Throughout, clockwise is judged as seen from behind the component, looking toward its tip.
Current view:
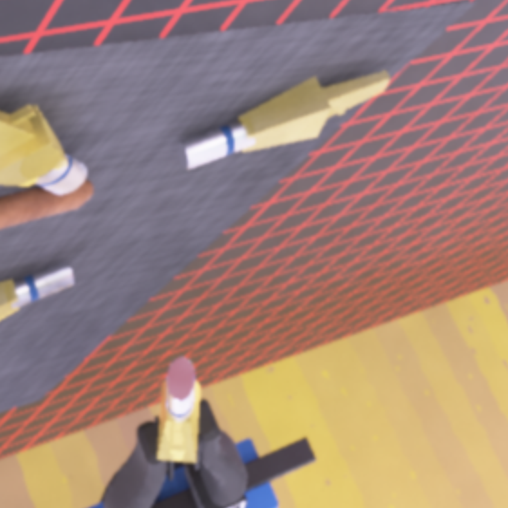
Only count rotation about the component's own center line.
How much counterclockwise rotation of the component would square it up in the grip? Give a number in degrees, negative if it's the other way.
-26.6
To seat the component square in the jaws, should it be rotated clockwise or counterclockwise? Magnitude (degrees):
clockwise, 26.6°
